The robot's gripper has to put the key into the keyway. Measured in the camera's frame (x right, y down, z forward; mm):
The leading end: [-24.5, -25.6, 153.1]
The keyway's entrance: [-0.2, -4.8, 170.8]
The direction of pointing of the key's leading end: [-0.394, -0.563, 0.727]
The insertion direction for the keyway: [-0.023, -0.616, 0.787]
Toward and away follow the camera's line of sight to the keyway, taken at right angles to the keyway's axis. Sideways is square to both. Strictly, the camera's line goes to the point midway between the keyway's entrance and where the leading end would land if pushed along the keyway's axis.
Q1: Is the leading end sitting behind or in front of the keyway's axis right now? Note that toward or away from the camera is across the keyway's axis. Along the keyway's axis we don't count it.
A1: In front
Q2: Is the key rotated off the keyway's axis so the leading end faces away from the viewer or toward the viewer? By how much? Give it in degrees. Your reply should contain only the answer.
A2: 3° away
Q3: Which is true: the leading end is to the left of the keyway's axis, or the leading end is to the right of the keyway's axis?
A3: Left
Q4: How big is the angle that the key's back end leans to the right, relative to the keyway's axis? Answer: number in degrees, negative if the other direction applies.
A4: +22
